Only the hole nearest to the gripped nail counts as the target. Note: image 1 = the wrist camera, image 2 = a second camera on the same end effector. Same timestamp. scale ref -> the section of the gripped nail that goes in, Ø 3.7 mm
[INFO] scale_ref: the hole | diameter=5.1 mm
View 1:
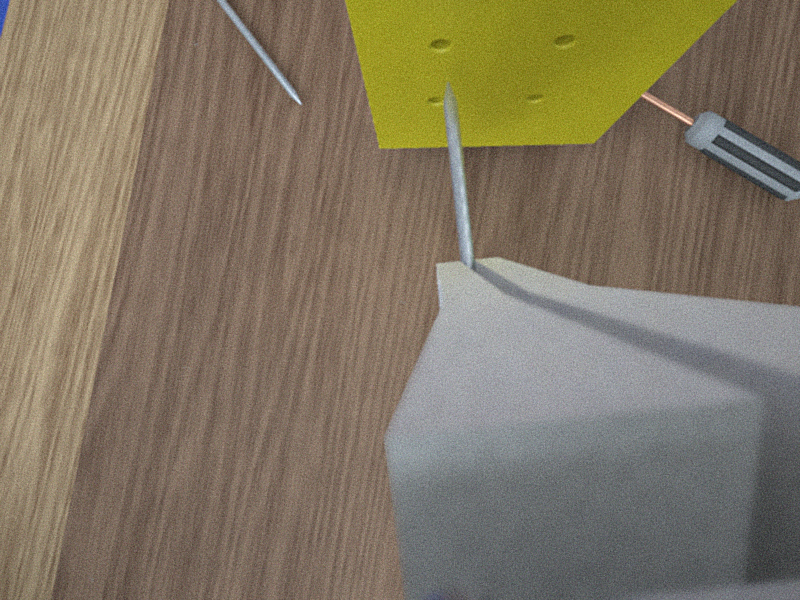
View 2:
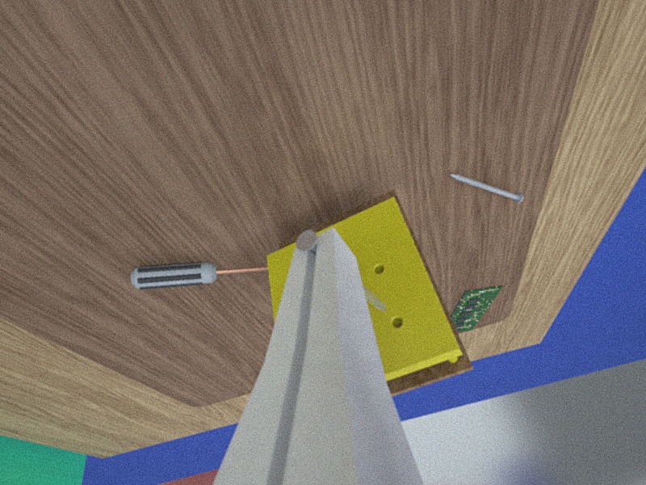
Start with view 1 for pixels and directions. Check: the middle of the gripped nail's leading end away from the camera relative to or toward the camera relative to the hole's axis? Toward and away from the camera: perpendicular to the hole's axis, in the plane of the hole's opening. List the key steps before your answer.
View 1: tip at (448, 82), hole at (440, 46)
View 2: tip at (385, 310), hole at (396, 322)
Let g be the gap along the axis, d the offset away from view 1's camera, and s the offset to the right in view 1
s ≈ 1.8 mm
In view 1 it looks 8.6 mm out along the axis: 0.87 g + 0.5 d = 8.6
In view 2 it looks 7.1 mm out along the axis: 0.44 g + 0.87 d + 0.24 s = 7.1
Solving: g = 7.7 mm, d = 3.8 mm
Answer: Away
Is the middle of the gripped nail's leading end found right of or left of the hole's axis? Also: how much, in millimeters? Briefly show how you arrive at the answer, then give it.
Tip at (448, 82), hole at (440, 46)
Gap along the axis ≈ 7.8 mm
Pushed straight in, it lands at (447, 53)
Its miss has a component of 6.8 px right
Scale that way ≈ 3.82 px/mm
Offset = 6.8 / 3.82 = 1.8 mm
Answer: Right, 1.8 mm
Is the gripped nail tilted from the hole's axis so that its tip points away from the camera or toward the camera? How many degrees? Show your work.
Tip at (448, 82)
30 mm back along its center line: (460, 193)
If it were straight, that would be at (449, 193)
The difference has a component of 0.3 px away from the camera
At about 0.98 px/mm, that's 0.3 / 0.98 = 0.3 mm
Its back end leans asin(0.3 / 30) = 1° that way, so its tip points toward the camera
Answer: Toward, 1°
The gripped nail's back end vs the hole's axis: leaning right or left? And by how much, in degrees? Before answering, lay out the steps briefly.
Tip at (448, 82)
30 mm back along its center line: (460, 193)
If it were straight, that would be at (449, 193)
The difference has a component of 10.6 px right
At about 3.81 px/mm, that's 10.6 / 3.81 = 2.8 mm
Its back end leans asin(2.8 / 30) = 5° that way, so its tip points left
Answer: Right, 5°
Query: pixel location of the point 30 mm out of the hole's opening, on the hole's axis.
(442, 160)
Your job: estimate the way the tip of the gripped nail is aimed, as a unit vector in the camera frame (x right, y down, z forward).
[-0.10, -0.99, 0.04]
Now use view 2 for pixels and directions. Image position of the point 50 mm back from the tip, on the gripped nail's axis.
(334, 265)
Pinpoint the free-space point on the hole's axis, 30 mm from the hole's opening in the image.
(376, 297)
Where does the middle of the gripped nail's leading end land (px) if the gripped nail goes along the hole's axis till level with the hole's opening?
(390, 316)
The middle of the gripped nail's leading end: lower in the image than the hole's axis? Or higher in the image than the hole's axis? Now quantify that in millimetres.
Higher, 3.2 mm
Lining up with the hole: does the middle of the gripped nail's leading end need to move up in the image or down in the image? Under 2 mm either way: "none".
Down
